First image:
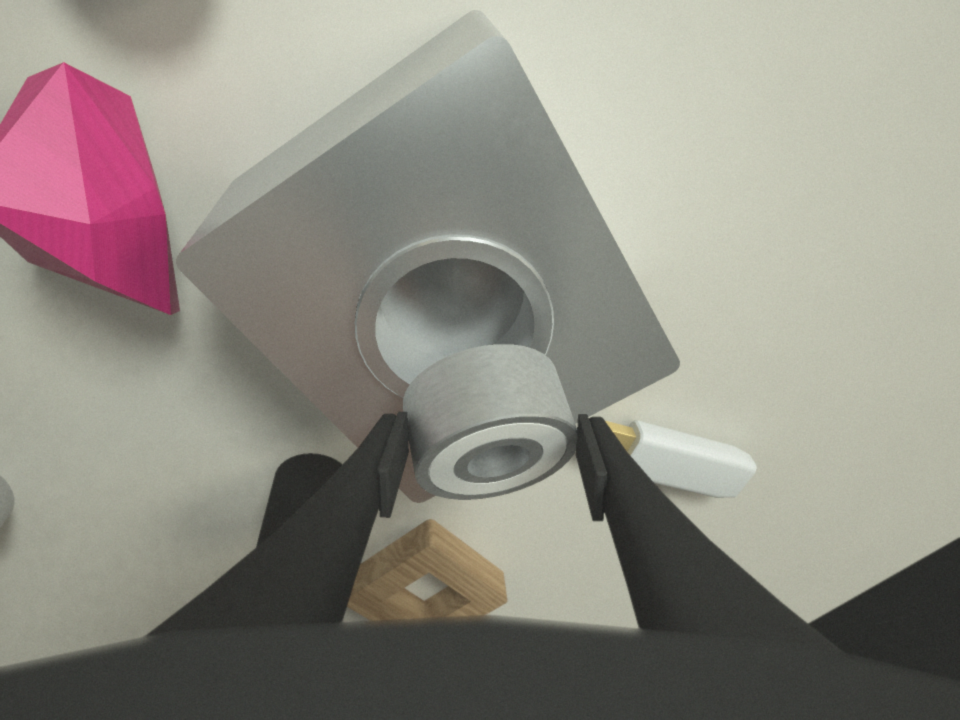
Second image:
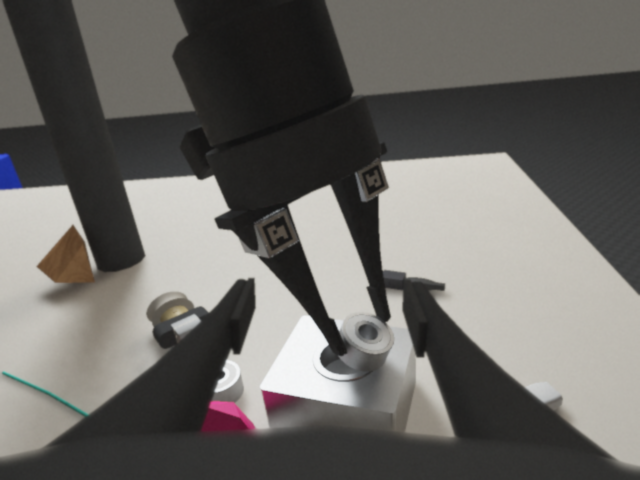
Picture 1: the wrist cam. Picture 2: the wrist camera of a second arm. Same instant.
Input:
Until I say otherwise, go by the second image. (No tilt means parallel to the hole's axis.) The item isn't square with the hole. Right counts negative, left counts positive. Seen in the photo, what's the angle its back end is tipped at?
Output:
-19°
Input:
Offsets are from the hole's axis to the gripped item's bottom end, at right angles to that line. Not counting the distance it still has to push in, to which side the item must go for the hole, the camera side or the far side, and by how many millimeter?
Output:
To the far side, 4.5 mm.
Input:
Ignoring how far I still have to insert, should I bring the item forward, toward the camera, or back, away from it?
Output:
I should bring it back.
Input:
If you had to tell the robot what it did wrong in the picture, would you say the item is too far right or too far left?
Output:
I'd say it's too far right.
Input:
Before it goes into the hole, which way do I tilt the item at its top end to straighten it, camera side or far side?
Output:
Far side
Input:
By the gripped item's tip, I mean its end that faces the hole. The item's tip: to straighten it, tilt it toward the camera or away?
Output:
Toward, by 11°.
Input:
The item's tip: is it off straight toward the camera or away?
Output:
Away, by 11°.
